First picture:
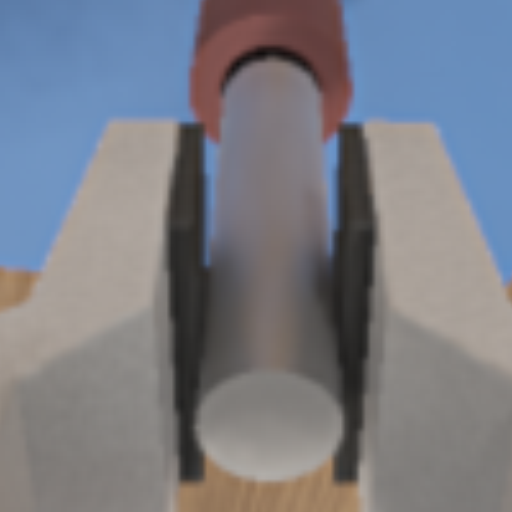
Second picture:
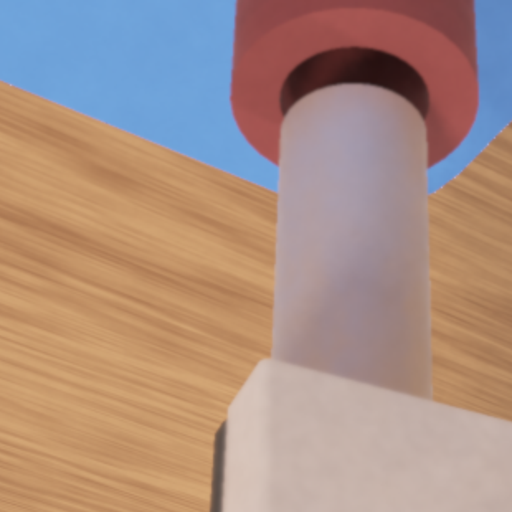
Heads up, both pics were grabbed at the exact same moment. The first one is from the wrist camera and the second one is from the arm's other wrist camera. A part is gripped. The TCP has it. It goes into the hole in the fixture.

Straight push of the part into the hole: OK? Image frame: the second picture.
Yes. It's lined up and straight, so guide it straight in.
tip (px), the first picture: (271, 104)
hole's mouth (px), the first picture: (270, 91)
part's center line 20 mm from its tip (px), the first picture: (271, 208)
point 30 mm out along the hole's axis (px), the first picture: (269, 253)
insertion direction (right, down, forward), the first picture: [0.02, -0.58, 0.81]
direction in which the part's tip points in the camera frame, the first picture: [0.02, -0.58, 0.81]
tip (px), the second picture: (353, 136)
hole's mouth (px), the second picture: (354, 101)
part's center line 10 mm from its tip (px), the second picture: (352, 254)
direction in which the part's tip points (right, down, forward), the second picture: [0.00, -0.82, 0.57]
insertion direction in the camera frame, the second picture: [0.00, -0.82, 0.57]
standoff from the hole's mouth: 3.0 mm
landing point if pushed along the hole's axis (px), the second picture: (353, 103)
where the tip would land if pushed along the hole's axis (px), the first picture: (271, 91)
